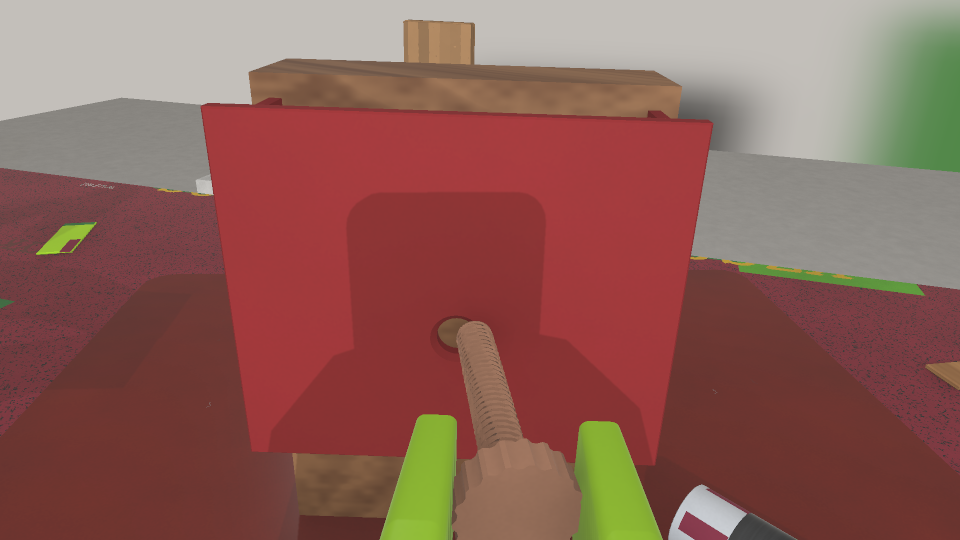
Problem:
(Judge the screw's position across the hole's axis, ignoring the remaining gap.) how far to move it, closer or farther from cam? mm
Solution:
farther, 1.6 mm
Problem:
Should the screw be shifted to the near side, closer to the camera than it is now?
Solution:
No
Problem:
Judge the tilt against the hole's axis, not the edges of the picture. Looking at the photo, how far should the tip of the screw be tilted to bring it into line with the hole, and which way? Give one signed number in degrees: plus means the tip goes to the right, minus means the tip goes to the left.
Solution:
9°
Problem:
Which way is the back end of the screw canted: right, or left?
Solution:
It's canted right.
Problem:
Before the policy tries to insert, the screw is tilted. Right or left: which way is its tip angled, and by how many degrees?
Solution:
Left, 9 degrees
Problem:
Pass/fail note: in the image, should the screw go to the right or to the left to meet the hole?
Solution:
To the left
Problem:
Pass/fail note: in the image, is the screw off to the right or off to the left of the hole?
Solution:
Off to the right
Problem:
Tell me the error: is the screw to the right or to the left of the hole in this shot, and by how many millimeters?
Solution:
To the right, 3.7 millimeters
